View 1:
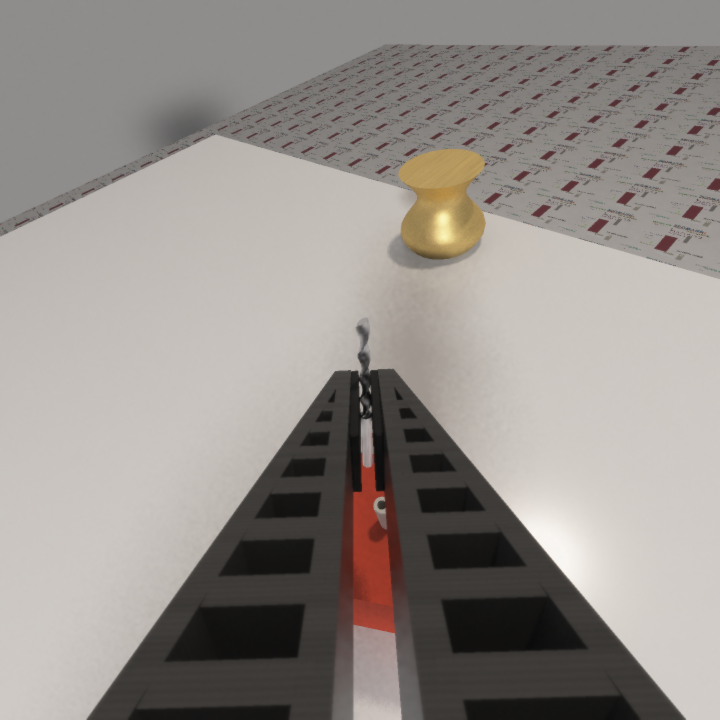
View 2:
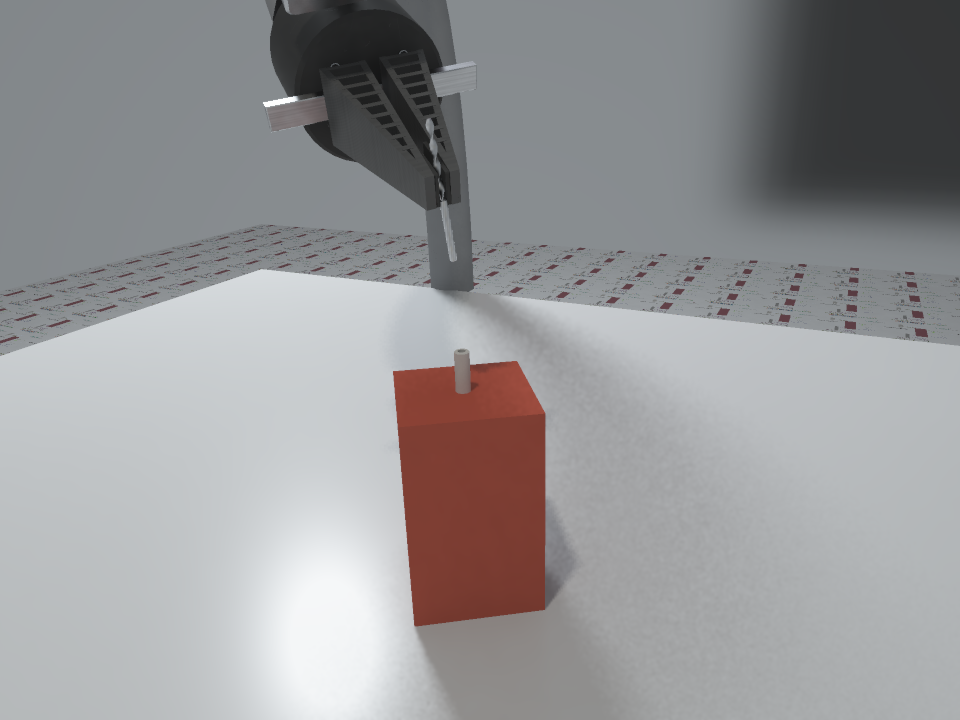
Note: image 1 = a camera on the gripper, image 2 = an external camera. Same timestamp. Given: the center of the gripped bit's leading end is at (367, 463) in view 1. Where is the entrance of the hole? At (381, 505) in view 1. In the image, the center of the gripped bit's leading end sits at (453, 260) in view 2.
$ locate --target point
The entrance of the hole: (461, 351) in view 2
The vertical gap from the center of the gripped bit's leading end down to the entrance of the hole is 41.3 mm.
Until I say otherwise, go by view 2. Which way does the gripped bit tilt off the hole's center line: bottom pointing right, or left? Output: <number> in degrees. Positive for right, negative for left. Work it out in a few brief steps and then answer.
Bottom at (453, 260)
50 mm back along its center line: (432, 142)
If it were straight, that would be at (448, 139)
The difference has a component of 15.3 px left
At about 2.49 px/mm, that's 15.3 / 2.49 = 6.1 mm
Its tail end leans asin(6.1 / 50) = 7° that way, so its bottom points right
Answer: +7

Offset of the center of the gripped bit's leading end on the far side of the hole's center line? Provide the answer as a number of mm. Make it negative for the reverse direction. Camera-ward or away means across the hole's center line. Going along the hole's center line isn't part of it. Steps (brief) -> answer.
View 2: bottom at (453, 260), hole at (461, 351)
View 1: bottom at (367, 463), hole at (381, 505)
Let g be the gap along the axis, d the offset away from view 2's camera, and s the offset to the right in view 2
s ≈ -1.7 mm
In view 2 it looks 39.2 mm out along the axis: 0.94 g + 0.35 d = 39.2
In view 1 it looks 13.1 mm out along the axis: 0.37 g - 0.76 d + 0.54 s = 13.1
Solving: g = 41.1 mm, d = 1.6 mm
Answer: +1.6

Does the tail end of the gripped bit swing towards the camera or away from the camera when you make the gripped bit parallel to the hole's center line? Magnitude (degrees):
6° away

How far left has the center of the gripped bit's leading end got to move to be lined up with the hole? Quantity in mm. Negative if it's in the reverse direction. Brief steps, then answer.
Bottom at (453, 260), hole at (461, 351)
Gap along the axis ≈ 41.3 mm
Pushed straight in, it lands at (457, 349)
Its miss has a component of 3.7 px left
Scale that way ≈ 2.21 px/mm
Offset = 3.7 / 2.21 = 1.7 mm
Answer: -1.7
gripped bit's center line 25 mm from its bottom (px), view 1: (366, 417)
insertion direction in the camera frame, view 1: [0.18, 0.65, 0.74]
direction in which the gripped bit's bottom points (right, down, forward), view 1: [0.03, 0.70, 0.72]
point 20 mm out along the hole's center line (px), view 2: (459, 308)
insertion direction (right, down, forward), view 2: [0.03, 0.93, 0.37]
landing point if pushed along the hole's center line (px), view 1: (384, 509)

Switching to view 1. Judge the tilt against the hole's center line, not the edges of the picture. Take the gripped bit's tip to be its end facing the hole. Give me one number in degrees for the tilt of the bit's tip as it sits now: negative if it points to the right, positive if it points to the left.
+9°
